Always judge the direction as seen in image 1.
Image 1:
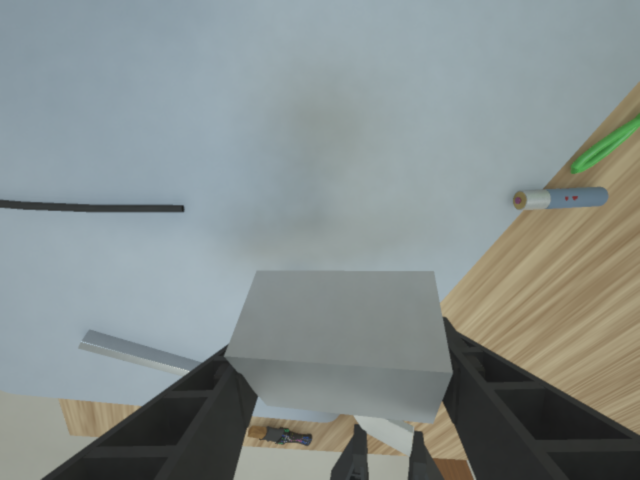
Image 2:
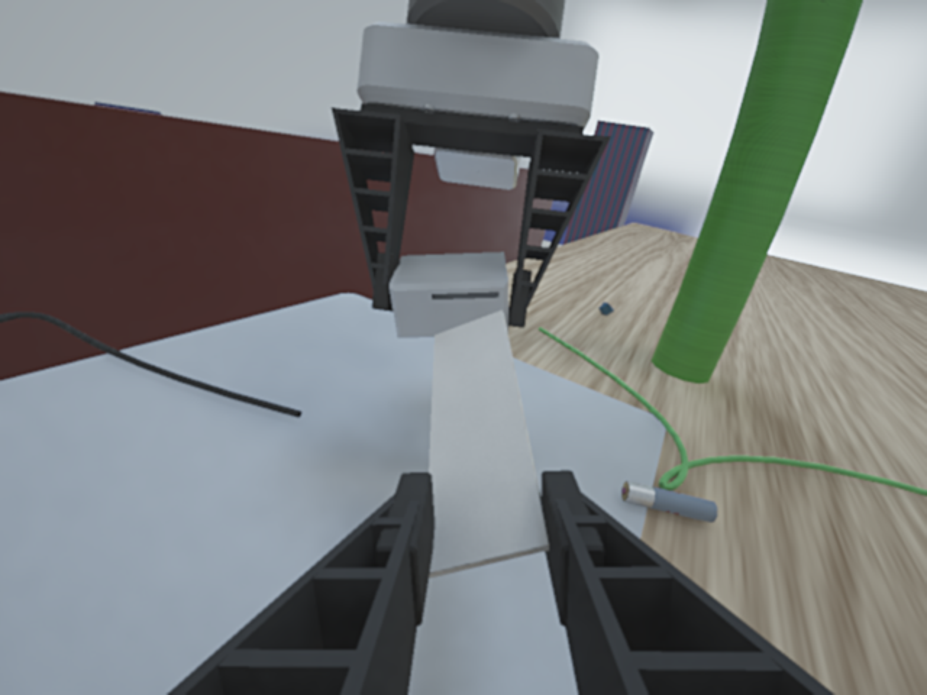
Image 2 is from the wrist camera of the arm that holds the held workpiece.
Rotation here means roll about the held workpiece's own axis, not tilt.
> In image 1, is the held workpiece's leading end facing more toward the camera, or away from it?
toward

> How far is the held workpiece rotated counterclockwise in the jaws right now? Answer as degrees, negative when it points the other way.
-20

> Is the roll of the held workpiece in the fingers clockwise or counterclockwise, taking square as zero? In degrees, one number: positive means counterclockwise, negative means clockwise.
-20
